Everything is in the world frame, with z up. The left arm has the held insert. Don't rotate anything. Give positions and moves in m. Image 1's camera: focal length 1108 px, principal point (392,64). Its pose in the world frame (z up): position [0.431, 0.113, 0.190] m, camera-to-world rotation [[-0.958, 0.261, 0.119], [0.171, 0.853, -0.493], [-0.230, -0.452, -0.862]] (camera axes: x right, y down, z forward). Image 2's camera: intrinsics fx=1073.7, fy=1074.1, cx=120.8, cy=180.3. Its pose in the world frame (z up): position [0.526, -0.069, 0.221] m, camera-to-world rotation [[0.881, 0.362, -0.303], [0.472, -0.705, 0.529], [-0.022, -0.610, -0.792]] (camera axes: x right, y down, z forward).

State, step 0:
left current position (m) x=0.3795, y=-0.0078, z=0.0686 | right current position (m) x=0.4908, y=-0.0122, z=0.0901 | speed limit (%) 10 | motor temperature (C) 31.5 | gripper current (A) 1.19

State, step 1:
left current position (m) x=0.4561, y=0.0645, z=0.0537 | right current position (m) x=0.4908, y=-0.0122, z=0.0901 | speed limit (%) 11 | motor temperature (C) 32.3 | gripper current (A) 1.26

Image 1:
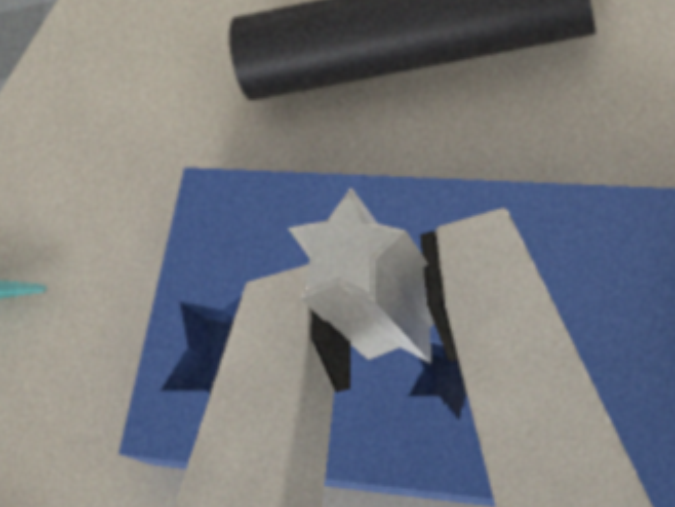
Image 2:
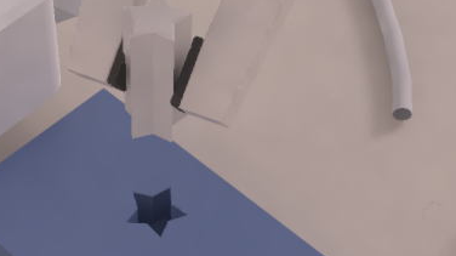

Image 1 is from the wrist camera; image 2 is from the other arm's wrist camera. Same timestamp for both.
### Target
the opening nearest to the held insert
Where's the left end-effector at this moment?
x=0.4561, y=0.0645, z=0.0537

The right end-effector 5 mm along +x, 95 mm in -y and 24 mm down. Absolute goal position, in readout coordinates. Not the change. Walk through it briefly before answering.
Now at x=0.4908, y=-0.0122, z=0.0901
Move by x=0.0050, y=-0.0950, z=-0.0240
x: 0.4908 + 0.0050 = 0.4958
y: -0.0122 - 0.0950 = -0.1072
z: 0.0901 - 0.0240 = 0.0661
So: x=0.4958, y=-0.1072, z=0.0661
